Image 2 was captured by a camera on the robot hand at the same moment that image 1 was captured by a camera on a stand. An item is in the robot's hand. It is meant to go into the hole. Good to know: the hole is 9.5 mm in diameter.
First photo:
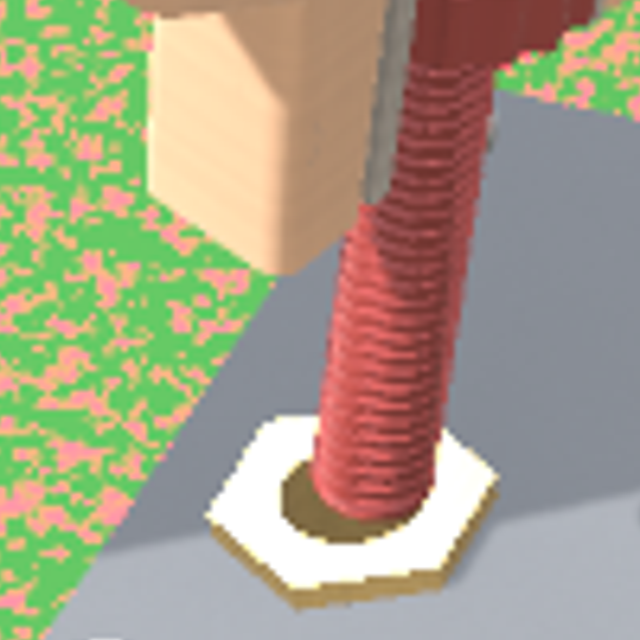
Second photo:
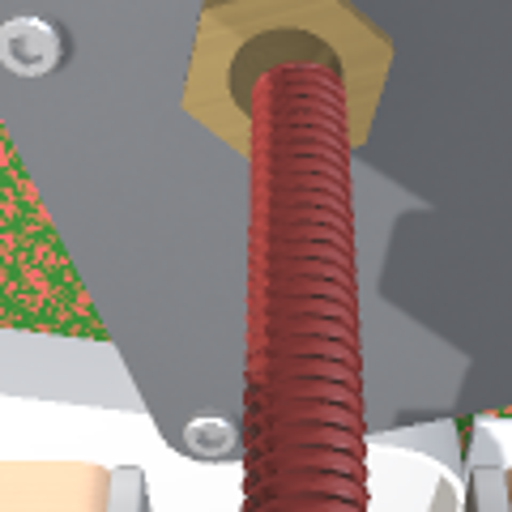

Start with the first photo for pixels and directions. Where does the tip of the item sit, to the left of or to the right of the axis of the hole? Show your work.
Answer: Tip at [371, 478], hole at [352, 494]
Gap along the axis ≈ 1.0 mm
Pushed straight in, it lands at [373, 489]
Its miss has a component of 21.2 px to the right
Scale that way ≈ 15.85 px/mm
Offset = 21.2 / 15.85 = 1.3 mm
Final answer: Right
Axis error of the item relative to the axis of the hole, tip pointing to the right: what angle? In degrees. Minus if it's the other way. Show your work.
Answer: Tip at [371, 478]
30 mm back along its center line: [418, 160]
If it were straight, that would be at [329, 112]
The difference has a component of 82.4 px to the right
At about 16.48 px/mm, that's 82.4 / 16.48 = 5.0 mm
Its rear end leans asin(5.0 / 30) = 10° that way, so its tip points to the left
Final answer: -10
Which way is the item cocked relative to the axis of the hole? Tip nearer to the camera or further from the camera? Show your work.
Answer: If it were straight, the item would be seen about 48° from end-on
It's seen about 40° from end-on
Its rear end leans 48 - 40 = 8° nearer to the camera, so its tip points further from the camera
Final answer: Further
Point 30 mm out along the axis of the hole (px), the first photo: [309, 128]
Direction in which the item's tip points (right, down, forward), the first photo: [-0.13, 0.63, 0.76]
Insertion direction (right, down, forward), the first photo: [0.05, 0.74, 0.67]
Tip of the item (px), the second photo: [298, 94]
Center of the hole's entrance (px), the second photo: [285, 79]
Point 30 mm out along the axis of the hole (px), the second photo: [283, 318]
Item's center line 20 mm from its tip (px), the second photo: [302, 287]
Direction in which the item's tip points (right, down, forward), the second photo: [0.01, -0.73, 0.69]
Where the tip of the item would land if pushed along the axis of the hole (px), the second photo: [298, 88]
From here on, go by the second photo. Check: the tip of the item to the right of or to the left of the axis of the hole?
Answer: Right
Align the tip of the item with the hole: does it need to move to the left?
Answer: Yes
